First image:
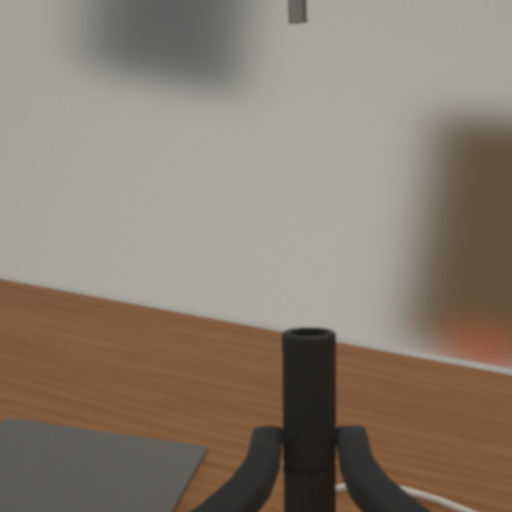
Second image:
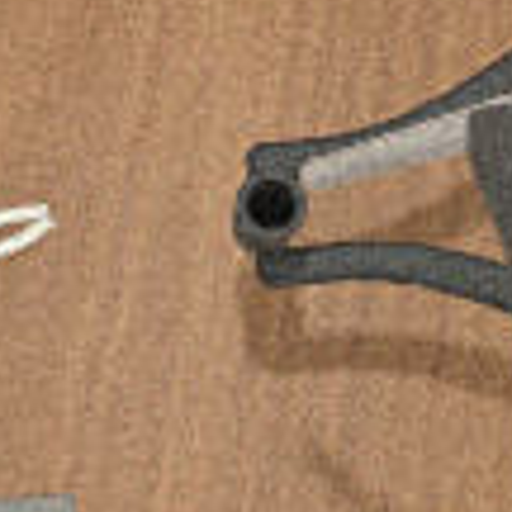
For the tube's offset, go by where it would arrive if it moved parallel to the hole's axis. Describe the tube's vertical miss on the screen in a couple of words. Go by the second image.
Too far down
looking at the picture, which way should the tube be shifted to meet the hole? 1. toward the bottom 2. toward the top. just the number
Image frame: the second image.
2
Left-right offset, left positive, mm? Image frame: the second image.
-3 mm
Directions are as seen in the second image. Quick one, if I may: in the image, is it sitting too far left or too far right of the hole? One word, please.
right
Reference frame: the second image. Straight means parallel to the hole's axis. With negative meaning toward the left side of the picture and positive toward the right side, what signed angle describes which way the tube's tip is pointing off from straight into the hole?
-13°
